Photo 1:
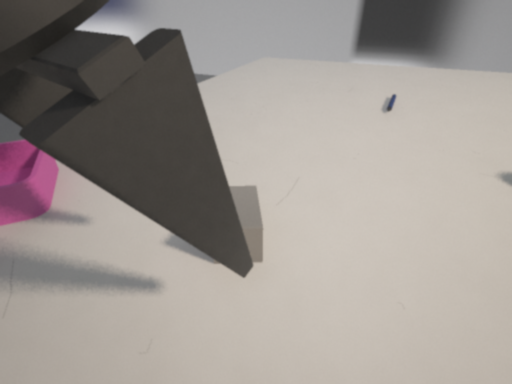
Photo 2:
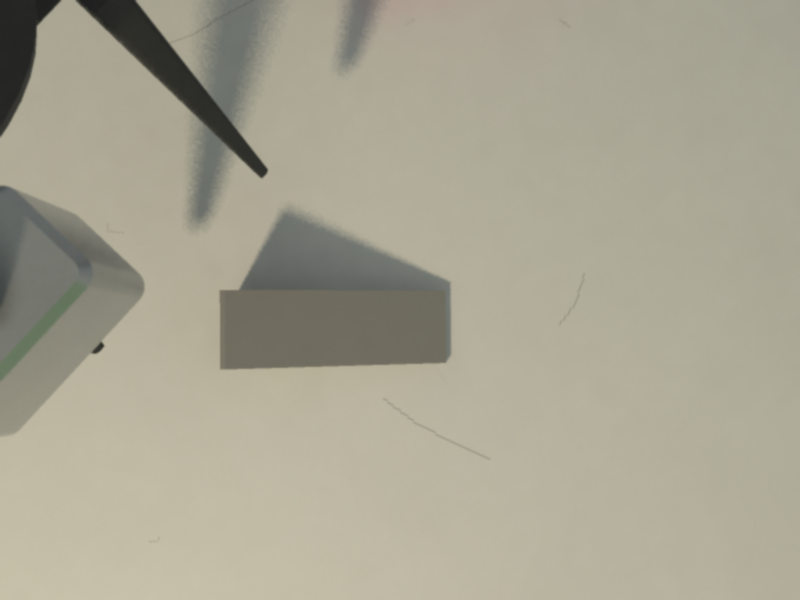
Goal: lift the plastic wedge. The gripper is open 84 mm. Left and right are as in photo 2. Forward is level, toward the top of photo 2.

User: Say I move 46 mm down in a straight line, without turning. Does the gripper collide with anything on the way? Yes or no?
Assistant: Yes
